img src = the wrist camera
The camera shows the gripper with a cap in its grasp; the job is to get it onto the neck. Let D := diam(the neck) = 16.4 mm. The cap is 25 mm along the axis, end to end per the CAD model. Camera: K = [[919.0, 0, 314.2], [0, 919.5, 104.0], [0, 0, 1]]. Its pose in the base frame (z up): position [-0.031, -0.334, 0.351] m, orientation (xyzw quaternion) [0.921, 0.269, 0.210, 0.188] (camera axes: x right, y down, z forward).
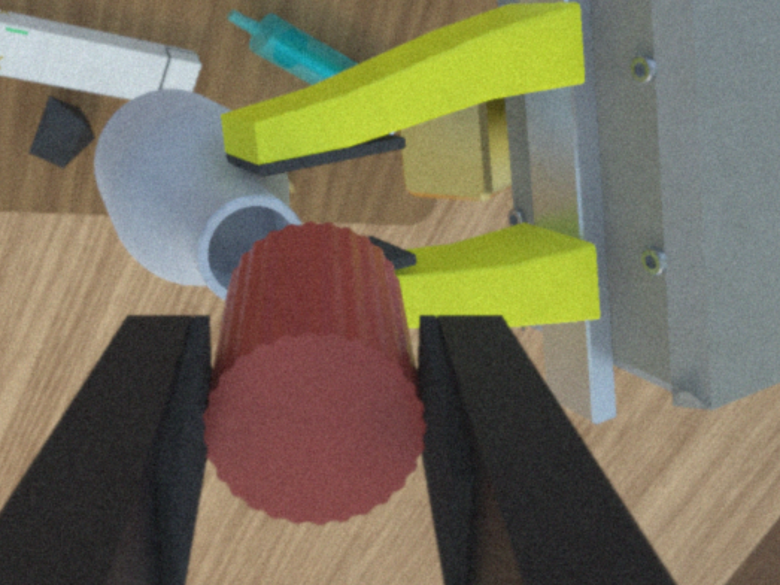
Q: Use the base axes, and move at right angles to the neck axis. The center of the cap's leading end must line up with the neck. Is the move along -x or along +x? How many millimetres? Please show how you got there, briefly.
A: Move right ≈ -1.9 mm, along [0.86, 0.50, 0.01]
Move toward the bottom of the picture ≈ -0.4 mm, along [0.46, -0.81, 0.37]
x: -1.9 × 0.86 + -0.4 × 0.46 = -1.8 mm
=> -x, 1.8 mm
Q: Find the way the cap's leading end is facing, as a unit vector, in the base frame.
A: [0.35, 0.00, -0.94]
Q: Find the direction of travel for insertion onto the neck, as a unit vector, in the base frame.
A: [0.19, -0.31, -0.93]
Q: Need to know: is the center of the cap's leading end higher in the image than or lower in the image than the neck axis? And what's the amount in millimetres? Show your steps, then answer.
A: Leading end at (314,302), neck at (253,251)
Gap along the axis ≈ 23.4 mm
Pushed straight on, it lands at (266,253)
Its miss has a component of 2.8 px toward the bottom of the picture
Scale that way ≈ 6.73 px/mm
Offset = 2.8 / 6.73 = 0.4 mm
=> Lower, 0.4 mm
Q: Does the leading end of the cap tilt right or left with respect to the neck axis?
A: Right
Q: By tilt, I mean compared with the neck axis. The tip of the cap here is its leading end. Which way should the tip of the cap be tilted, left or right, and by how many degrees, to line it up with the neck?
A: Left, 17 degrees
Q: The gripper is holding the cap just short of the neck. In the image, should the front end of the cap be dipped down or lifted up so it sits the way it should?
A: down
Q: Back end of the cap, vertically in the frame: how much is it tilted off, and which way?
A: 10°, down
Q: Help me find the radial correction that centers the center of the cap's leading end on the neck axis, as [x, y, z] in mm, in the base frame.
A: [-1.9, -0.6, -0.2]
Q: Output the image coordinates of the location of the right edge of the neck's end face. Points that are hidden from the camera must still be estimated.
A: (307,247)
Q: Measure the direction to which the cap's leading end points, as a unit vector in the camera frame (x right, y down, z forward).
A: [0.00, -0.28, 0.96]
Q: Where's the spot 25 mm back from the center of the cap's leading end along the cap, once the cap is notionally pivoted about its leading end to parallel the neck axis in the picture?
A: (392,381)
